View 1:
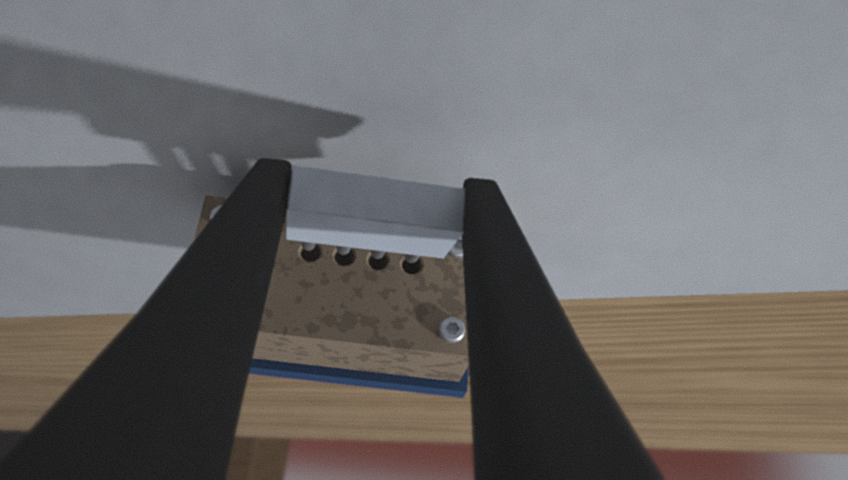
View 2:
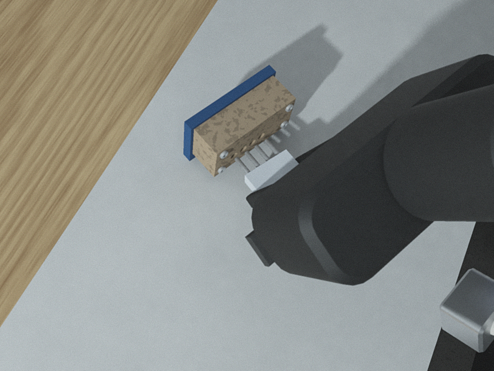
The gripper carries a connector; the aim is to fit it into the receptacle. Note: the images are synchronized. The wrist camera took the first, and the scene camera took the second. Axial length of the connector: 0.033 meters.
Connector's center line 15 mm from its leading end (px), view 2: (264, 165)
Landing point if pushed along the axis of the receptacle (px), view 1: (360, 256)
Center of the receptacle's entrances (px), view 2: (247, 145)
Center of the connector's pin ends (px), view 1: (360, 250)
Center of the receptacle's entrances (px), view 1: (361, 257)
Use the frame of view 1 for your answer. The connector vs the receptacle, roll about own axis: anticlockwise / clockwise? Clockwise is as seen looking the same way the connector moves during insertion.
Anticlockwise
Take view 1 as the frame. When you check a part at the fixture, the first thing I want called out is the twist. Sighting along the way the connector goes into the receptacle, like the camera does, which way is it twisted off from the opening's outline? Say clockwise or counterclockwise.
counterclockwise
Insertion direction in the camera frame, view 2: [-0.65, -0.71, 0.27]
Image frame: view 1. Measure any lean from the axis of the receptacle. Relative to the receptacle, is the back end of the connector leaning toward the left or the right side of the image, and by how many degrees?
Toward the right side, 5 degrees
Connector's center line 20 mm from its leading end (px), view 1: (370, 221)
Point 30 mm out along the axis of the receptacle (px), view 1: (365, 195)
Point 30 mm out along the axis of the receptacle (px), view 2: (278, 178)
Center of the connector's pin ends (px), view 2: (251, 149)
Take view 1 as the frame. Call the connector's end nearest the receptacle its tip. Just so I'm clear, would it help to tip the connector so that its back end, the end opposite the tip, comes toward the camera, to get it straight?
No
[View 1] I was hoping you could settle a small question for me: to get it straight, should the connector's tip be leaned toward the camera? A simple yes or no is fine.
Yes
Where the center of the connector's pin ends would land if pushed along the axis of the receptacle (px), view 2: (248, 145)
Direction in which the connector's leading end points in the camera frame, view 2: [-0.58, -0.70, 0.41]
